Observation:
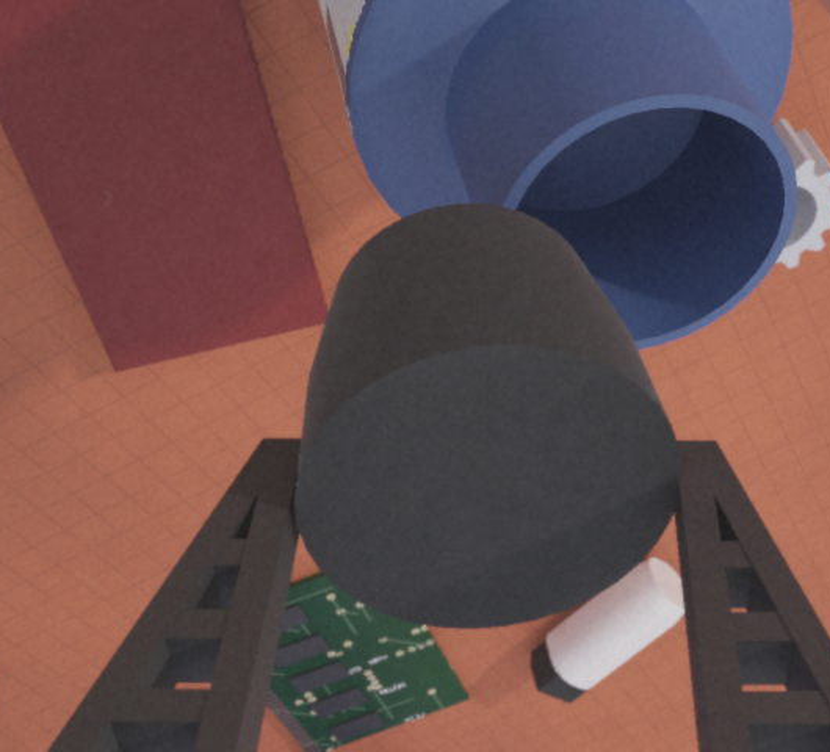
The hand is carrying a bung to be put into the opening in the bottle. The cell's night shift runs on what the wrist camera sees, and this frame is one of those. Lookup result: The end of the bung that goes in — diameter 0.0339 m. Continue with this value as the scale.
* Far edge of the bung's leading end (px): (505, 407)
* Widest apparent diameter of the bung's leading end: 261 px
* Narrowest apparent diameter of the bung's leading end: 210 px

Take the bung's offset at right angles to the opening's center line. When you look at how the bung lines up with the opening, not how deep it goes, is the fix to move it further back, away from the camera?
Yes
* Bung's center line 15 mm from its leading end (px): (477, 403)
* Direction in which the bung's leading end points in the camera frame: [-0.14, -0.62, 0.77]
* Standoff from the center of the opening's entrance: 1.22 cm
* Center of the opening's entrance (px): (647, 233)

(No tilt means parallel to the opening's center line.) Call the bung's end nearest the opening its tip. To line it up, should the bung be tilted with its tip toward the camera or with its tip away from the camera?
Tilt it 6° with its tip toward the camera.

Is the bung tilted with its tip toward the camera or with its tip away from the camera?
It's tilted 6° with its tip away from the camera.
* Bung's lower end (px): (463, 316)
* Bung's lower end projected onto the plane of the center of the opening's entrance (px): (442, 248)

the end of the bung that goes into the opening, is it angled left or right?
right

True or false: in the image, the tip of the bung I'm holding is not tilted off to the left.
True
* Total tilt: 7 deg
